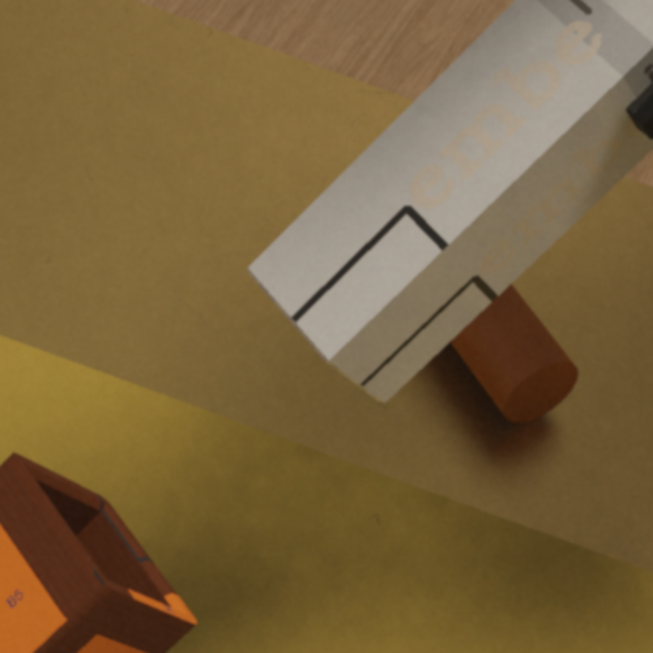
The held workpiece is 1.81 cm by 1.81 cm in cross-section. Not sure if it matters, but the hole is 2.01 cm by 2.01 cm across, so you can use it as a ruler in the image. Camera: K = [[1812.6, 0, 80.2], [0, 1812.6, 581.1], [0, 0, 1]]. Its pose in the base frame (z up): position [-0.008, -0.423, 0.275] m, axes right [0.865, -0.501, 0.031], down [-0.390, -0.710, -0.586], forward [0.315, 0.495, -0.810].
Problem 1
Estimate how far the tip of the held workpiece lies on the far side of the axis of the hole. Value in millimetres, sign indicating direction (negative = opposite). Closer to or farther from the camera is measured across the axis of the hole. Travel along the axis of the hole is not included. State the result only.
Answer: 1
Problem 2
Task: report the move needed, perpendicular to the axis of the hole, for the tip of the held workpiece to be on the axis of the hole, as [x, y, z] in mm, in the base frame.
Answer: [-0.5, -0.4, 0.7]
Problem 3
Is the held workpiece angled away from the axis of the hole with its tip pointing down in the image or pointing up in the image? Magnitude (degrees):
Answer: down, 0.2°
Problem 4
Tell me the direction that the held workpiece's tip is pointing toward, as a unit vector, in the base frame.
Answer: [-0.78, 0.00, -0.63]
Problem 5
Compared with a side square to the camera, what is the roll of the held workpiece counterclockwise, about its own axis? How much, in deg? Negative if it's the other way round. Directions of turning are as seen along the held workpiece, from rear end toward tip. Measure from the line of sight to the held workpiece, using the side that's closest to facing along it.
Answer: -31.0
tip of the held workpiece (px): (314, 338)
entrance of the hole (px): (106, 539)
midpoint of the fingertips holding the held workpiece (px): (581, 74)
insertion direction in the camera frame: [-0.70, 0.67, 0.26]
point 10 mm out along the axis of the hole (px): (159, 488)
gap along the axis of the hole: 38 mm
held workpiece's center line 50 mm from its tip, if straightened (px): (612, 50)
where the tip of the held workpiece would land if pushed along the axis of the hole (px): (108, 538)
